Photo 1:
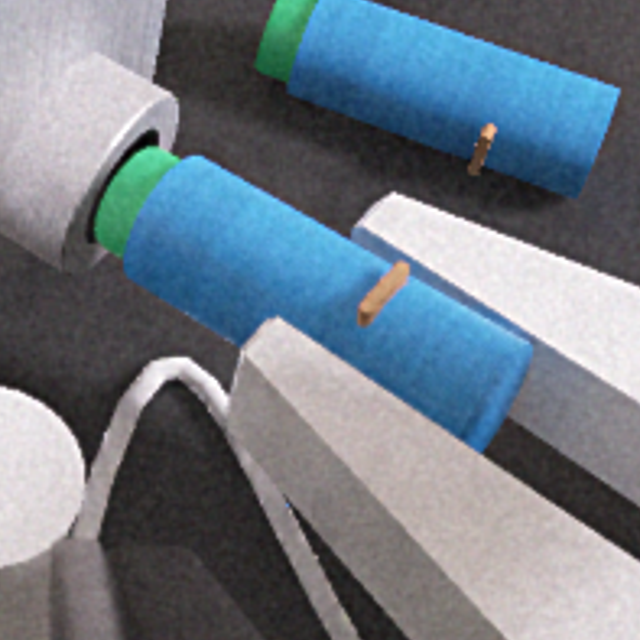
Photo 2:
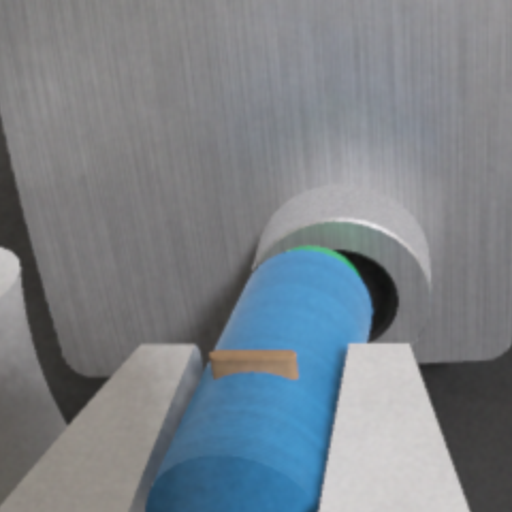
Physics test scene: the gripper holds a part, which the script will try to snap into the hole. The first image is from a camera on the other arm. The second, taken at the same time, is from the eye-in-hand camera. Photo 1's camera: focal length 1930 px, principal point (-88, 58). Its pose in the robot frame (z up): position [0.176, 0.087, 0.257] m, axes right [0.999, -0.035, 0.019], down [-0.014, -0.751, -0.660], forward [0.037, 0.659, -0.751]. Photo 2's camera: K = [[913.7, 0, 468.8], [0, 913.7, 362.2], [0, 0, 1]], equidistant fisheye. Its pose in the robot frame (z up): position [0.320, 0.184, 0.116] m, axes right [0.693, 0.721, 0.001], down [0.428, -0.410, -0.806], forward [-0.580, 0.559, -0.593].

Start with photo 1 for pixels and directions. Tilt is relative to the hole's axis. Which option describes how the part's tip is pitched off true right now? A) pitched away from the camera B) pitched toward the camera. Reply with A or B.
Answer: A
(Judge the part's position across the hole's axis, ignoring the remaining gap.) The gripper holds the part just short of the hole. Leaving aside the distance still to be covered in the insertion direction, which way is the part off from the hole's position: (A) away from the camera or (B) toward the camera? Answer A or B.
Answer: B
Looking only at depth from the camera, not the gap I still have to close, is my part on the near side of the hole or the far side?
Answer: It's on the near side.
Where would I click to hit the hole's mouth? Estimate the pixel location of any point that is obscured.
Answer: (123, 186)
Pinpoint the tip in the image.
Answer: (128, 196)
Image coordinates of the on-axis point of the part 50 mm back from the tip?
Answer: (442, 382)
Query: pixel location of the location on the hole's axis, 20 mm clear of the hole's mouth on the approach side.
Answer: (242, 257)
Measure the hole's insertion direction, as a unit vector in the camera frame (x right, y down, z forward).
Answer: [-0.79, -0.47, 0.39]
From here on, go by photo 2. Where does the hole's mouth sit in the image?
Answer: (339, 301)
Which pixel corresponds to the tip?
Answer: (313, 291)
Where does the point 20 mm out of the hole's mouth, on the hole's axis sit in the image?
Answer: (333, 376)
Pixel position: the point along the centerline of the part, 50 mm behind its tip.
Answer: (247, 490)
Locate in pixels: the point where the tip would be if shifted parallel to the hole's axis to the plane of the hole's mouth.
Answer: (314, 281)
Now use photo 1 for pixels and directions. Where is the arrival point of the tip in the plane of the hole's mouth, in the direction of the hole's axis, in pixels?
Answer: (111, 185)
